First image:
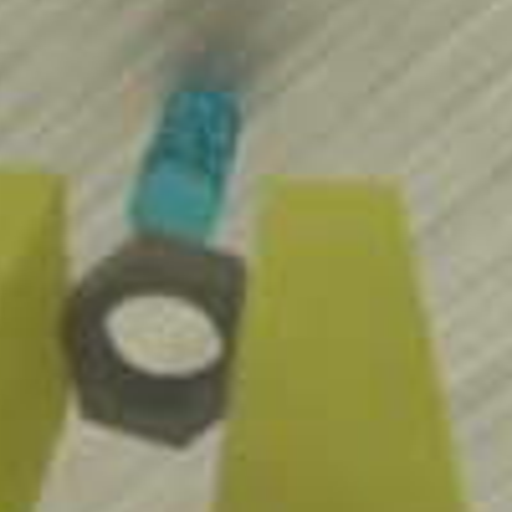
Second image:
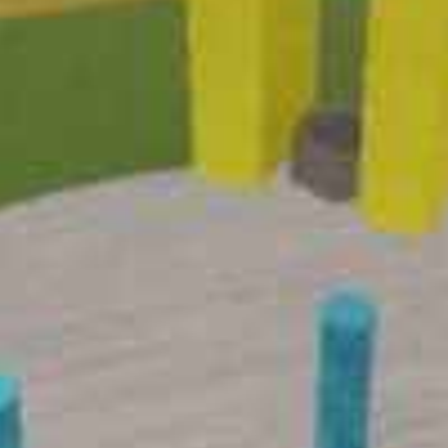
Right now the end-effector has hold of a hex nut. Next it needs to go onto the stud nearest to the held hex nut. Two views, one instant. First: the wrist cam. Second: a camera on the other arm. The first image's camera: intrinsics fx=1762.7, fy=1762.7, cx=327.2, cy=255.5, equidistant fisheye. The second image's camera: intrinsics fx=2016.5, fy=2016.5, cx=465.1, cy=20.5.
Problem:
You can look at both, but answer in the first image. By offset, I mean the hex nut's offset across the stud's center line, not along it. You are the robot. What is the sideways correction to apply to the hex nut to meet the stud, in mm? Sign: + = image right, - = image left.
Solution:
-1 mm
